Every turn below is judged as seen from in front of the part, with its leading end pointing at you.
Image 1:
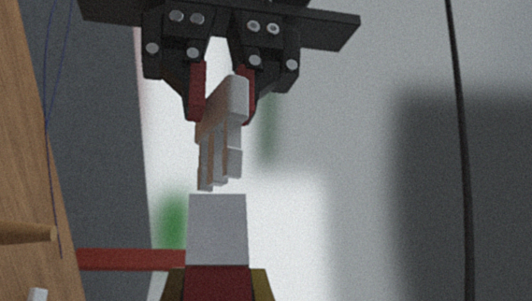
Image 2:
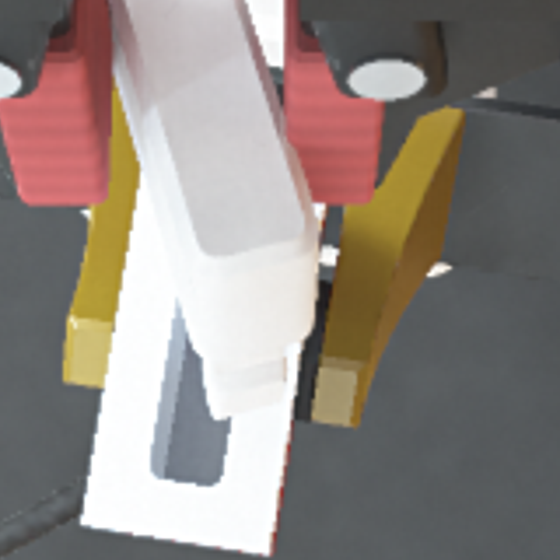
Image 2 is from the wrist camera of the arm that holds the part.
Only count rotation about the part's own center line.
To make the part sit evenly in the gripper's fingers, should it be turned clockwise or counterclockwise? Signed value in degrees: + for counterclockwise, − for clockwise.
16
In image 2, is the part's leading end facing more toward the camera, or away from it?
away
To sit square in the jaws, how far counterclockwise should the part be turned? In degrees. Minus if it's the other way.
16
